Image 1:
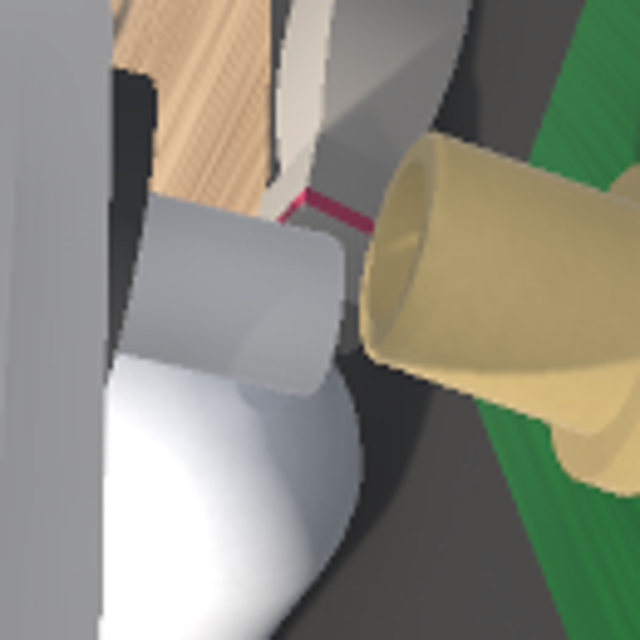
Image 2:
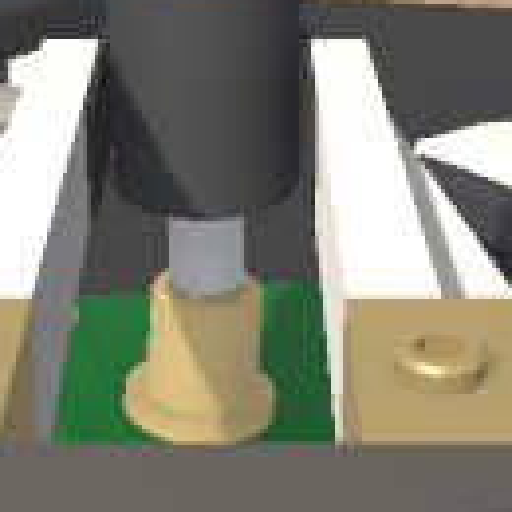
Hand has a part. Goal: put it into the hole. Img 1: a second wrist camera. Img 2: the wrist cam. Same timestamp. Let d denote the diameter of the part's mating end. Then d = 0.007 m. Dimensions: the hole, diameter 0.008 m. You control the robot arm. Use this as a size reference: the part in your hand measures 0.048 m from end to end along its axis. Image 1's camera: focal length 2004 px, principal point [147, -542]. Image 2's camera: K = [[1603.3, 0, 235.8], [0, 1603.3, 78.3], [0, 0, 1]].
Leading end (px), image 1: [323, 316]
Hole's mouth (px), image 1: [396, 240]
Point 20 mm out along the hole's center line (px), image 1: [14, 104]
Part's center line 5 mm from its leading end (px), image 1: [219, 291]
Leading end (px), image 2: [206, 278]
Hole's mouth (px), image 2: [208, 284]
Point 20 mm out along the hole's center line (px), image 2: [222, 92]
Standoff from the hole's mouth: 3.6 mm
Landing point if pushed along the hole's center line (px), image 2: [203, 313]
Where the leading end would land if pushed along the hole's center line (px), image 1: [397, 342]
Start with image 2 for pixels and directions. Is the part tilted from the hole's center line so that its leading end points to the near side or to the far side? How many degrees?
Far side, 4.1°
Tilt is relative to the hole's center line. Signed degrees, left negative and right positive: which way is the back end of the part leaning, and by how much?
-4.2°
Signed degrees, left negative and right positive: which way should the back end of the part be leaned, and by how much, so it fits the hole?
+4.2°
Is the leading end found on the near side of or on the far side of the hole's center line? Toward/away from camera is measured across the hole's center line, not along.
Near side
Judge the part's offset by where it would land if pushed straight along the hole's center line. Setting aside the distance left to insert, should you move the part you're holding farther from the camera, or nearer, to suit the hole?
Farther
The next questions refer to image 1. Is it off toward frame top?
No
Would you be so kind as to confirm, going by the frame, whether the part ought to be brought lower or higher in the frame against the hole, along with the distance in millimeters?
Higher, 4.3 mm
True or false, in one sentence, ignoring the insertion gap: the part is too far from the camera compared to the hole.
False, it is not too far from the camera.
